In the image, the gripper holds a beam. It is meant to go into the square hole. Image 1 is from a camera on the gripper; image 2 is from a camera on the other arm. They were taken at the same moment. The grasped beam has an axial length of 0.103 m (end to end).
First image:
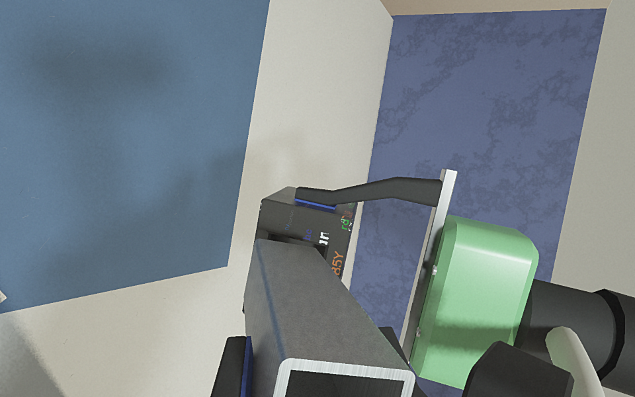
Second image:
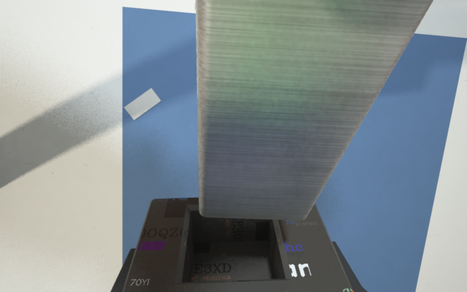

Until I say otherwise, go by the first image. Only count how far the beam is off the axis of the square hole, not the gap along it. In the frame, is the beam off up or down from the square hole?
up
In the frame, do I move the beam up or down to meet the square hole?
down
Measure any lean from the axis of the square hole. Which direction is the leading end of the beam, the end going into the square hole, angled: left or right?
left
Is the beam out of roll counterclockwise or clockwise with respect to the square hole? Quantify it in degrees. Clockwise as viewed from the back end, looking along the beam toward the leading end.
1° clockwise
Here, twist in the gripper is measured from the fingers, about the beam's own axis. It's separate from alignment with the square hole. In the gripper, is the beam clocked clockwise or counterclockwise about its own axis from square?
Clockwise
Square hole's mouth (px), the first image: x=290, y=268
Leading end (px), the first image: x=280, y=274
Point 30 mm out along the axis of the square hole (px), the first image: x=276, y=289
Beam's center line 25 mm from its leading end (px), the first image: x=287, y=293
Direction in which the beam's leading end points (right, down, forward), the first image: [-0.18, -0.12, 0.98]
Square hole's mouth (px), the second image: x=231, y=236
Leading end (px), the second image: x=251, y=173
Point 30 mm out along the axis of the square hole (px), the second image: x=230, y=164
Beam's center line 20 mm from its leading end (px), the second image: x=261, y=127
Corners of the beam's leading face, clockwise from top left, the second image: x=204, y=134, x=292, y=138, x=308, y=220, x=198, y=217
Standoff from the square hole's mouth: 0.027 m
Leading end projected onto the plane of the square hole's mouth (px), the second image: x=249, y=236
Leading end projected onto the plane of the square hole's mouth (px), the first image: x=293, y=257
